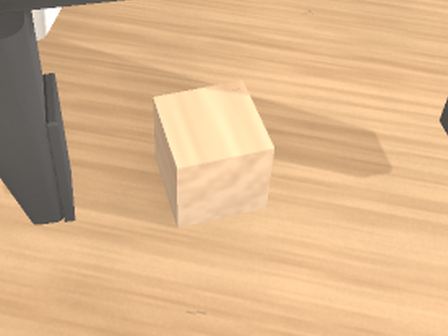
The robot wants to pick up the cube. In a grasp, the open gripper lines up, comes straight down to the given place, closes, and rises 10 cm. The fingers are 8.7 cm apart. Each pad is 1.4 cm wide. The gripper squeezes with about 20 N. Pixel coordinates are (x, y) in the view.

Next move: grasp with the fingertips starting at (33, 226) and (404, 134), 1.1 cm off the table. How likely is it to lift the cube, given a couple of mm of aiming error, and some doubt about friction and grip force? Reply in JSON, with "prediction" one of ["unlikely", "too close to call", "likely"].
{"prediction": "likely"}
